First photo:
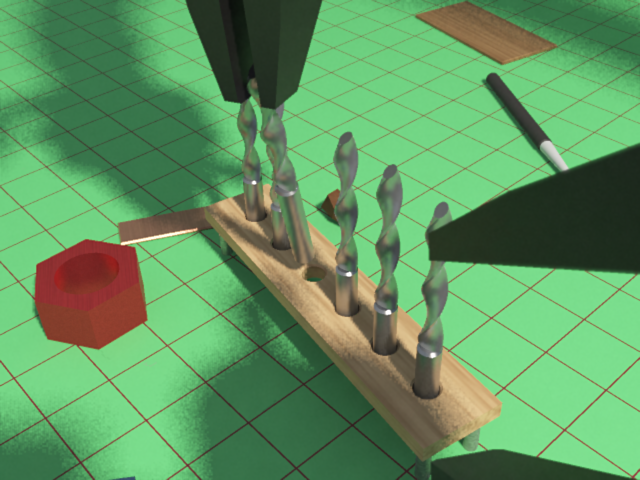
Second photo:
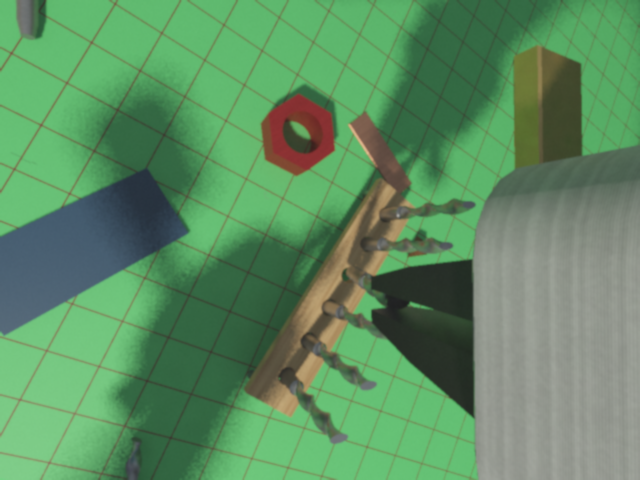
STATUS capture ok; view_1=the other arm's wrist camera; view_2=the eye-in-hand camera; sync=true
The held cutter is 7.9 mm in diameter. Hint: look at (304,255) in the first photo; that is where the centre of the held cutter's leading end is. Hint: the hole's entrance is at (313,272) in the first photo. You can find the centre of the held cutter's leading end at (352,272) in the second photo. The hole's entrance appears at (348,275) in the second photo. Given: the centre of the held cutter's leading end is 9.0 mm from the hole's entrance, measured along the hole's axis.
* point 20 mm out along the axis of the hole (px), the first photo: (311,230)
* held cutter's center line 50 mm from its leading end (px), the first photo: (282,169)
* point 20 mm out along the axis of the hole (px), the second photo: (365,278)
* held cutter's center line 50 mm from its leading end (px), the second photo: (370,284)
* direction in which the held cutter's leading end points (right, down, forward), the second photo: [-0.07, -0.02, 1.00]
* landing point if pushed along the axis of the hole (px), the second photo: (346,270)
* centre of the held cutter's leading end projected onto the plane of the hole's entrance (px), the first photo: (305,274)
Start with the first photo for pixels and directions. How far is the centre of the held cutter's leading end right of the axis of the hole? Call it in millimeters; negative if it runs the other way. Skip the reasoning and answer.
-3.1
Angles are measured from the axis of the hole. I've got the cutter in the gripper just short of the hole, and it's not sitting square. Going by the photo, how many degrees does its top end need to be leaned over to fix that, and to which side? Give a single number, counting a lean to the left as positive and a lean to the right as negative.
-6°
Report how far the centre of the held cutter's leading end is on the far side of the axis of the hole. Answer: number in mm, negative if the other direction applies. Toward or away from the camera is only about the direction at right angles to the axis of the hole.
-0.6
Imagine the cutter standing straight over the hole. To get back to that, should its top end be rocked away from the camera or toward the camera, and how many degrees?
Away from the camera, 17 degrees.
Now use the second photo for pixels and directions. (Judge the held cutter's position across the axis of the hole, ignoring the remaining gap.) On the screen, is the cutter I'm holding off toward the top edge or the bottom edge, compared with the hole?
top
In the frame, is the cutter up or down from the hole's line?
It's up from the line in the frame.
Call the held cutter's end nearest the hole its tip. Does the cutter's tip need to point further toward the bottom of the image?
Yes
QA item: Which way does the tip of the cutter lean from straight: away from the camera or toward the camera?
The tip leans 17° away from the camera.
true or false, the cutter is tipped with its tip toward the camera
false
